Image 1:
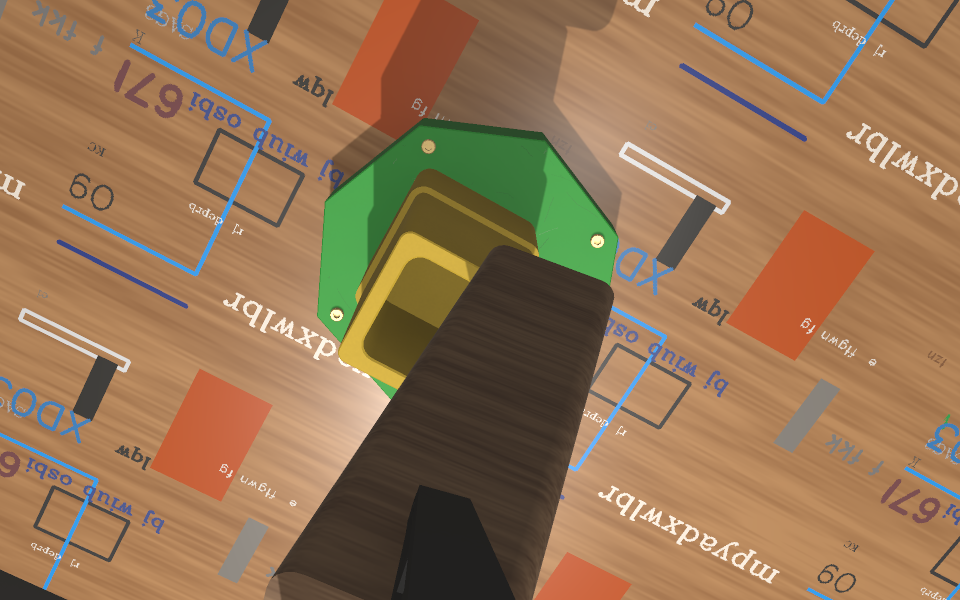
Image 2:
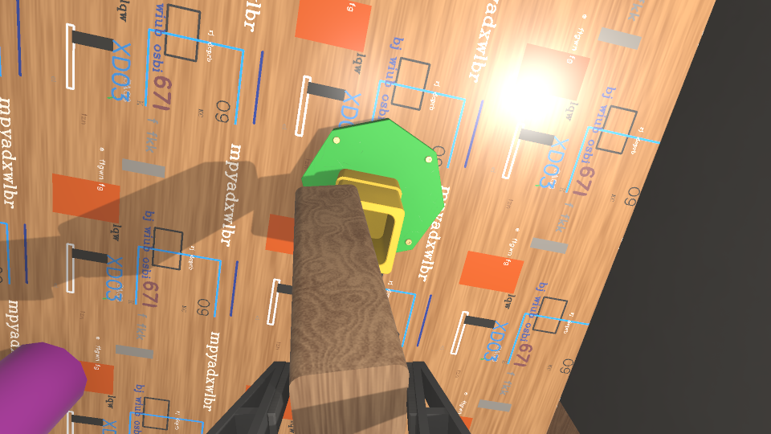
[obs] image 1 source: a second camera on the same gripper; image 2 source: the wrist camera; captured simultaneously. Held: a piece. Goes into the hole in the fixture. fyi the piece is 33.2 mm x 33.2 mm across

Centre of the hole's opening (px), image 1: (437,330)
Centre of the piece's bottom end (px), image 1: (535,320)
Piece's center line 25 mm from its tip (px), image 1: (515,363)
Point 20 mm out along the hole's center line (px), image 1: (433,357)
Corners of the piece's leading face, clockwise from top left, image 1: (493,239), (619,287), (575,396), (457,350)
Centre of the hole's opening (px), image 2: (363,236)
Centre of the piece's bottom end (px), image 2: (327,213)
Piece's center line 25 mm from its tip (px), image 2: (330,236)
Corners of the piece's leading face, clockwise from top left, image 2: (294,187), (357,183), (358,237), (299,241)
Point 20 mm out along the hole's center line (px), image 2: (362,248)
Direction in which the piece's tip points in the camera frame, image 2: [-0.17, -0.46, 0.87]
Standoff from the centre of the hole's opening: 22 mm
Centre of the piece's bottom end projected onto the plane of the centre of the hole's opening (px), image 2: (331,202)
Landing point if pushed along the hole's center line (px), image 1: (531,292)

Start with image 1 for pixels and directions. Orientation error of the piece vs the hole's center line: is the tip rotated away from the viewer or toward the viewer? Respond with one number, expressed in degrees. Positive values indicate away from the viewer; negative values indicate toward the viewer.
-5

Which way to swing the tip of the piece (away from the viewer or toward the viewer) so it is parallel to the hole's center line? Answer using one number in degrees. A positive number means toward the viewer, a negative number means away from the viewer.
-5

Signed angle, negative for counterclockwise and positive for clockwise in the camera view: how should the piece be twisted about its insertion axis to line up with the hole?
12°

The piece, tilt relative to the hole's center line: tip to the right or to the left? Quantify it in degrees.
13 degrees right

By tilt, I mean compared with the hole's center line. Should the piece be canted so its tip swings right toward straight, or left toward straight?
Left

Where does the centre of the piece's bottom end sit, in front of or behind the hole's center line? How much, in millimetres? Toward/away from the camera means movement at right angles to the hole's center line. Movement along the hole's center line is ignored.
12 mm in front

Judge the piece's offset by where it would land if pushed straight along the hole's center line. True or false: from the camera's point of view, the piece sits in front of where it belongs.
True

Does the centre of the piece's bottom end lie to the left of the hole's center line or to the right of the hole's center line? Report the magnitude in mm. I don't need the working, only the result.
26 mm right

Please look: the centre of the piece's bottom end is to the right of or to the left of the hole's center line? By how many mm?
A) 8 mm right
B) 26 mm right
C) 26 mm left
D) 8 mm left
B

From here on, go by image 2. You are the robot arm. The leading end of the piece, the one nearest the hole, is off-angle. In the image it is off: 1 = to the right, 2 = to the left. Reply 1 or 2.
2

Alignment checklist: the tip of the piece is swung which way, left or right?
left
